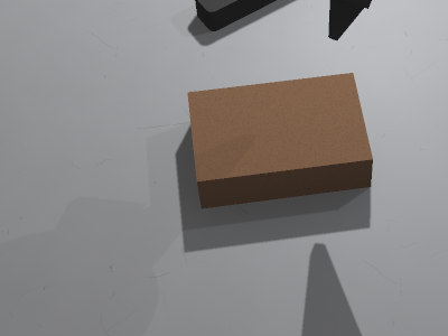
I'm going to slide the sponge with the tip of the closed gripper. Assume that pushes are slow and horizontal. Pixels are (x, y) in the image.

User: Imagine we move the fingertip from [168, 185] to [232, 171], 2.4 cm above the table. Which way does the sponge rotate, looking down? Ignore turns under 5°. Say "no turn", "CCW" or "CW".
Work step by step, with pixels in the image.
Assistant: In the image, it goes mostly right.
The center of mass is at [278, 139]. Projected to the push's height, it's at [278, 131].
The push's line passes below the center of mass.
Pushing right, below the center of mass, turns it counterclockwise.
Answer: CCW
